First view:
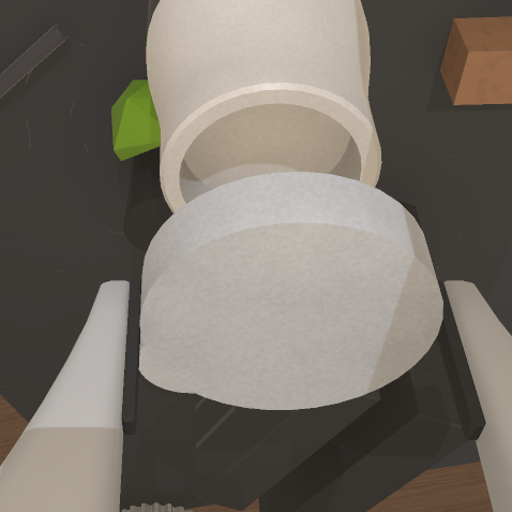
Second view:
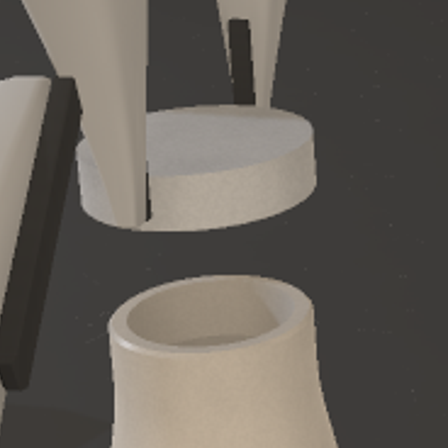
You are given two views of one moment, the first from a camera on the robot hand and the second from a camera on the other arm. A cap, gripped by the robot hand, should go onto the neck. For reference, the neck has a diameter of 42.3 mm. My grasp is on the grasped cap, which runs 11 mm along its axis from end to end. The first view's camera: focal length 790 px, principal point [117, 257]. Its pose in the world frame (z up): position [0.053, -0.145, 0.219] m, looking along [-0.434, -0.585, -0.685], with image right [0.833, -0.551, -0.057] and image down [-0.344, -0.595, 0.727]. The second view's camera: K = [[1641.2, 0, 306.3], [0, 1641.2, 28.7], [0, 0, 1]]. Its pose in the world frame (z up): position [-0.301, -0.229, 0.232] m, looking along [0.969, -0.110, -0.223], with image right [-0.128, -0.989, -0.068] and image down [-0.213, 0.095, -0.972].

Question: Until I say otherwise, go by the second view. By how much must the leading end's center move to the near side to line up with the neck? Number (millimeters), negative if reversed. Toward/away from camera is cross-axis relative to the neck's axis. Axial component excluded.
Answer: 0.3
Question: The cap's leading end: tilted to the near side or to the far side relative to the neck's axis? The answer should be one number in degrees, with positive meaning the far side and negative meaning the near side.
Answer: 0
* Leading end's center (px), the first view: [281, 277]
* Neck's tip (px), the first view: [268, 177]
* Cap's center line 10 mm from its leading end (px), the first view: [286, 323]
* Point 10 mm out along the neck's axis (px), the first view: [272, 213]
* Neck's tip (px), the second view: [210, 311]
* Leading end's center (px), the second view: [199, 190]
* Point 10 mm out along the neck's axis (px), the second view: [206, 266]
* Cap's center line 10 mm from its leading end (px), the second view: [195, 143]
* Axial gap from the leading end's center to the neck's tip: 26.1 mm
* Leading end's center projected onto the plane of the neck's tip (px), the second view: [209, 311]
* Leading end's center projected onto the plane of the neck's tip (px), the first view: [270, 176]
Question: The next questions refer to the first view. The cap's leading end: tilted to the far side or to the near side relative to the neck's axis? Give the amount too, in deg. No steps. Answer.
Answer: 0 degrees
